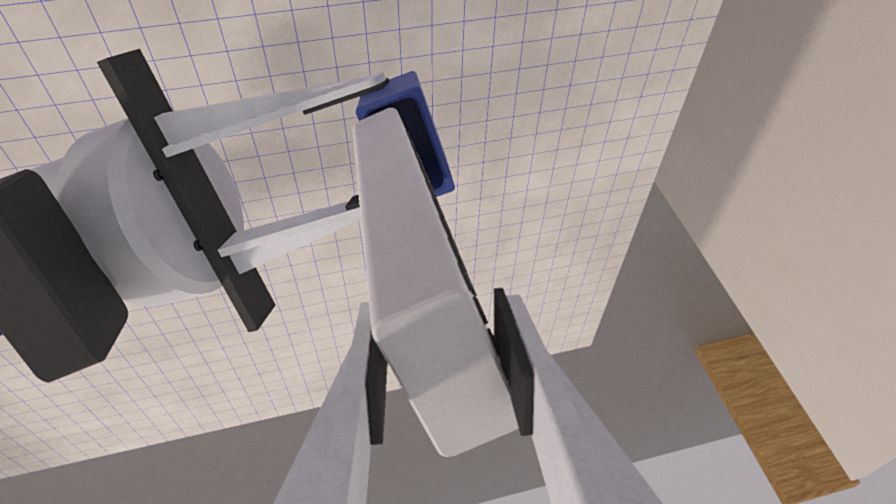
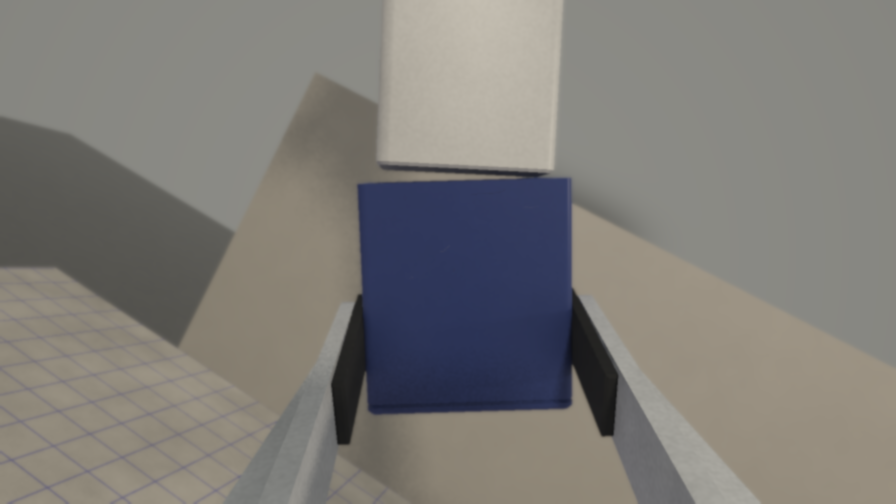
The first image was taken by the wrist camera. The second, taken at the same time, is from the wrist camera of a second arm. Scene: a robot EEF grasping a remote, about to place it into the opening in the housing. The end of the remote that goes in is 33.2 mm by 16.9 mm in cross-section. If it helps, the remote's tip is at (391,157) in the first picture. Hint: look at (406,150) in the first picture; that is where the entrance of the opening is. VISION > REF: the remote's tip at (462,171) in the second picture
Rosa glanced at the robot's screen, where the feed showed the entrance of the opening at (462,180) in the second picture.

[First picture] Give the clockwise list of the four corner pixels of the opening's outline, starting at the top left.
(364,113), (414,95), (447,186), (399,203)
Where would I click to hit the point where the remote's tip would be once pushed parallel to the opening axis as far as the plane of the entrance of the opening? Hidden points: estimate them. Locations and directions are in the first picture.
(391,156)
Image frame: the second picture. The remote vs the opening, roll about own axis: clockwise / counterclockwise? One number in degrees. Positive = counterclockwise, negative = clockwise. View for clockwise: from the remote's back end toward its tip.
3.0
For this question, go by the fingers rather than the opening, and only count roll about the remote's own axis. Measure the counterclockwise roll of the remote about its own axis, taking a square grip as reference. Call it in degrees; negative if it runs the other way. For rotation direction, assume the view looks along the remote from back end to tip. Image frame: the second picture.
20.6
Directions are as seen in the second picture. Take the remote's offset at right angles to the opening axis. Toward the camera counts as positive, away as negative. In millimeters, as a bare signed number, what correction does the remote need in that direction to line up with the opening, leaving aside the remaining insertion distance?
-5.7
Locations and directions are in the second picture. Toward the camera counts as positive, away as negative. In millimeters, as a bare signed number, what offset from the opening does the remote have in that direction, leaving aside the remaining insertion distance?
5.7
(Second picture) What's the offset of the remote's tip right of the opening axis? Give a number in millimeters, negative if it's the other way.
0.1
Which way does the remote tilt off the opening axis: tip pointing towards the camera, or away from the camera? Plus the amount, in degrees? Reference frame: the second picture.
towards, 3.7°
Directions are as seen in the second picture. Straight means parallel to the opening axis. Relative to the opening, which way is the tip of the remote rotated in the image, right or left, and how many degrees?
Left, 4.1 degrees
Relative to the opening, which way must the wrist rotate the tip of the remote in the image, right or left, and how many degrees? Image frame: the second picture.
Right, 4.1 degrees
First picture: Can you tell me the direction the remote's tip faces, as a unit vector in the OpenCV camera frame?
[-0.16, -0.43, 0.89]
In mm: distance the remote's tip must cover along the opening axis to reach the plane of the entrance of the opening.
1.8 mm
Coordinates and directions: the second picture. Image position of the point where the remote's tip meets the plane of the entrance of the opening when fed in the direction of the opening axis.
(463,180)
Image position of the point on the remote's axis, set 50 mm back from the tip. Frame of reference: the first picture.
(405,209)
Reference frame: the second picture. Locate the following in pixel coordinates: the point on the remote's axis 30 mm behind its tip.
(470,14)
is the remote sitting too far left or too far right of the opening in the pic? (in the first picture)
too far left
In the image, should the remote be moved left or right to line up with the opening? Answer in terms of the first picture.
Right
